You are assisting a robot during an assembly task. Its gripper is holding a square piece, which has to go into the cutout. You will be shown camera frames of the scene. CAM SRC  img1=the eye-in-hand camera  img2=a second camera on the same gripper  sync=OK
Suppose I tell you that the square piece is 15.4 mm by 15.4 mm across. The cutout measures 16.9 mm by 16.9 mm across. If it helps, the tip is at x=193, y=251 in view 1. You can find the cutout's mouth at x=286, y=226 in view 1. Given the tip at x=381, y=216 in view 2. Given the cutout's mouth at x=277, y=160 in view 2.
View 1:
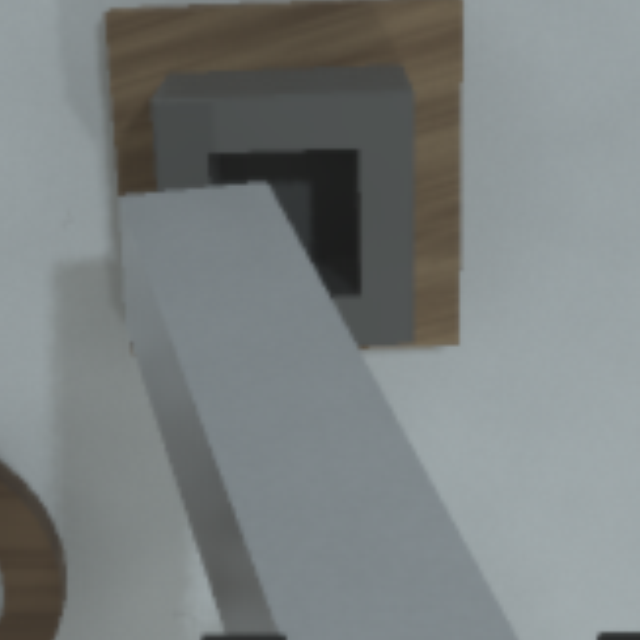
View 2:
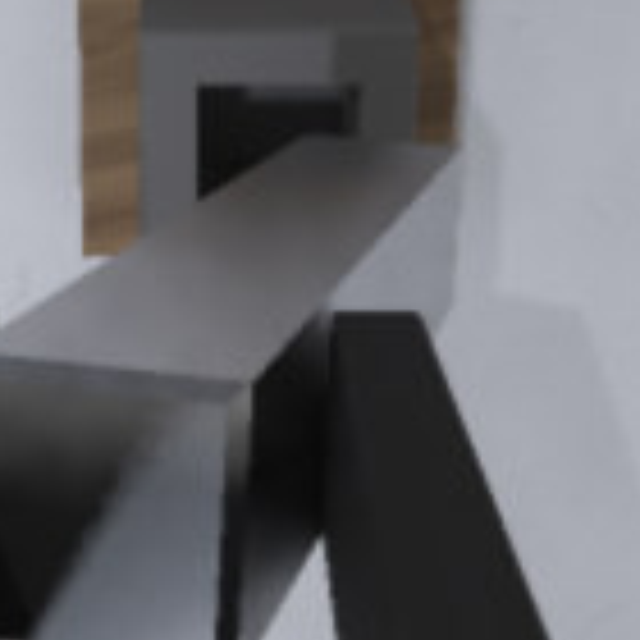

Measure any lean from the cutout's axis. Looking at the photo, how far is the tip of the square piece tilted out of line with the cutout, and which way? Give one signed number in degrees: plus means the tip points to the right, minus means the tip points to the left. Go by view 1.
-15.0°
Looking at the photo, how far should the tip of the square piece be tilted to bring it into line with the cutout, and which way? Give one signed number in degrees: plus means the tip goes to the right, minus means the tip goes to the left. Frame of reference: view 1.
15.0°
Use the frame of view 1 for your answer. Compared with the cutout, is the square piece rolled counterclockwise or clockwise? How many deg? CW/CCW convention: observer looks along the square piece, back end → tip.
1.2° clockwise
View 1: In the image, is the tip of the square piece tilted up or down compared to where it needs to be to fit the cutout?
up
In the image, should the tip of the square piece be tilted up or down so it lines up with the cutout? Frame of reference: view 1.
down
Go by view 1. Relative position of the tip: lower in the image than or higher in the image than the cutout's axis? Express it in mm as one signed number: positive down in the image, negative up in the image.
-0.1
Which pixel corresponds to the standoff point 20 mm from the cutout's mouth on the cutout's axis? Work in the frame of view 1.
x=282, y=270
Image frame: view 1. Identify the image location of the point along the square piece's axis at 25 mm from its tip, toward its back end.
x=245, y=375
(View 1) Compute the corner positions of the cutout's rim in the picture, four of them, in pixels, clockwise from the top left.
x=207, y=153, x=359, y=148, x=361, y=296, x=215, y=301
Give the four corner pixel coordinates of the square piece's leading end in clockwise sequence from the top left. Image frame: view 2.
x=318, y=143, x=452, y=154, x=445, y=291, x=310, y=278
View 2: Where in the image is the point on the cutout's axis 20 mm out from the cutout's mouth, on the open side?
x=287, y=243
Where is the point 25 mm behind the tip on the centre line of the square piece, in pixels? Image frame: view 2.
x=336, y=263
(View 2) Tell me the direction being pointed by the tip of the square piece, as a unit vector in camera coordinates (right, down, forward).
[0.21, -0.01, 0.98]
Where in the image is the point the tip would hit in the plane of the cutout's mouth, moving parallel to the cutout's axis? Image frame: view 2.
x=369, y=164
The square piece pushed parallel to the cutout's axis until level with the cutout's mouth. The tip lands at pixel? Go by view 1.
x=201, y=224
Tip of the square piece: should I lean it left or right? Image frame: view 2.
Left.
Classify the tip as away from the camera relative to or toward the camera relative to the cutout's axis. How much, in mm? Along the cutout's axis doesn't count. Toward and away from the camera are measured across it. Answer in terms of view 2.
2.2 mm away
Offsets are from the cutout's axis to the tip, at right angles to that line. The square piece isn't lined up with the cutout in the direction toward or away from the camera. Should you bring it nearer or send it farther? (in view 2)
Nearer
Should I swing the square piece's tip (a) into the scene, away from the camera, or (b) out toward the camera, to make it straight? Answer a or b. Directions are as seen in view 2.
b
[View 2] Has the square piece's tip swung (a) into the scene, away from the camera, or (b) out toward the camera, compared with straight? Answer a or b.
a
